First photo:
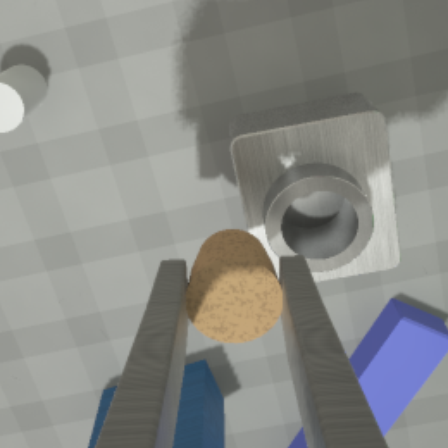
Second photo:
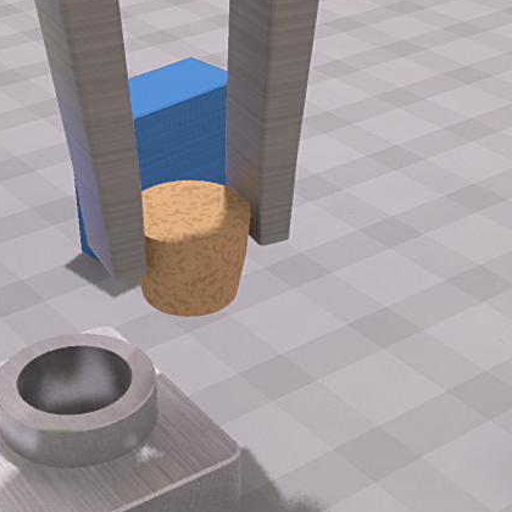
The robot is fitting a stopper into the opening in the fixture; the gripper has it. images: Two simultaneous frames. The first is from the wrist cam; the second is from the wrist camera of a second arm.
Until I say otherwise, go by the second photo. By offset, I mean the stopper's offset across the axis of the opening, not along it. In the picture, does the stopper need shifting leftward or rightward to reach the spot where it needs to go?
It needs shifting leftward.
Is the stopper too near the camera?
No
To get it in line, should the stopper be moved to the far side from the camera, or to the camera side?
To the camera side, 13.8 mm.
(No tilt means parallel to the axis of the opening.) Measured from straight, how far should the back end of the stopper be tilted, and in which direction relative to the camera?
2°, away from the camera
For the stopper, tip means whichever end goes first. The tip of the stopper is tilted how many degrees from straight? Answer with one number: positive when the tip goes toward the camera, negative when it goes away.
-2°
